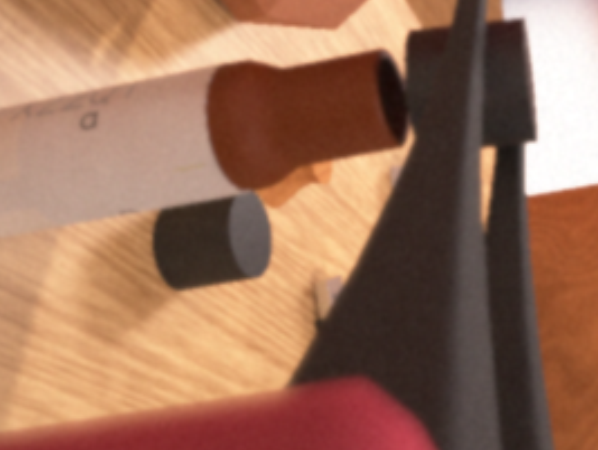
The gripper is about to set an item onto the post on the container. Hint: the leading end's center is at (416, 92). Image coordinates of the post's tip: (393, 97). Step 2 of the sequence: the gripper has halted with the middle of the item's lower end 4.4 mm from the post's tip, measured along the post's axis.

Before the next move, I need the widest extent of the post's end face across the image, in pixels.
102 px
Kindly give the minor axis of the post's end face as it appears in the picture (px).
32 px
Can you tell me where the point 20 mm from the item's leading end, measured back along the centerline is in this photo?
(528, 80)
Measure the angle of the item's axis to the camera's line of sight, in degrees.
80°
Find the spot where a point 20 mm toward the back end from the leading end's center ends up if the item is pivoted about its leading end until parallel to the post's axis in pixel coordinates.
(526, 71)
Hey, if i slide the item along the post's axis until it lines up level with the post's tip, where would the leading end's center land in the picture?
(393, 96)
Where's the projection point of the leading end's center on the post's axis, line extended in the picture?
(416, 93)
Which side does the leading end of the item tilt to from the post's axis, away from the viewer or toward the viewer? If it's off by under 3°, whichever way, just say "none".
Toward
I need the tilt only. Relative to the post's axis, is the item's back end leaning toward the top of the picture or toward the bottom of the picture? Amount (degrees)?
Down, 5°
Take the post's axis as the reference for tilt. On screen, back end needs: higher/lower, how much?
Higher, 5°
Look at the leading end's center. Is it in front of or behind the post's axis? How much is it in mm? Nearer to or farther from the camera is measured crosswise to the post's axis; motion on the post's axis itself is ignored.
0 mm
